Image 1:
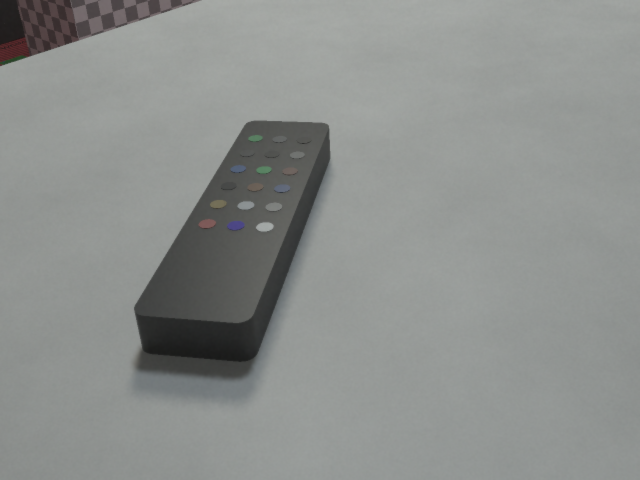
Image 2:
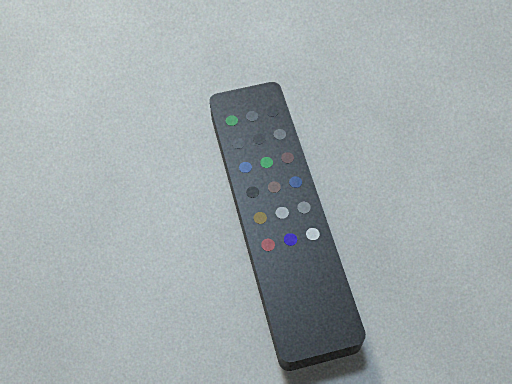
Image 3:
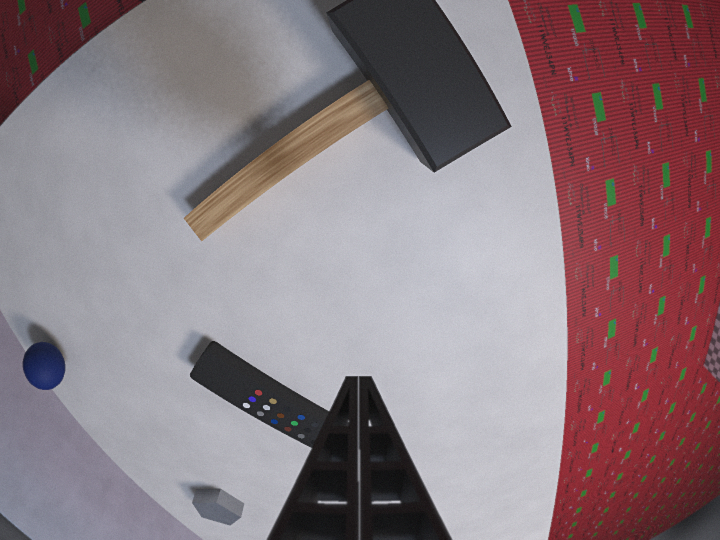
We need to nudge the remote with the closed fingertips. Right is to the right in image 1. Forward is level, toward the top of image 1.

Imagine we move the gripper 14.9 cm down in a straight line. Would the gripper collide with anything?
No
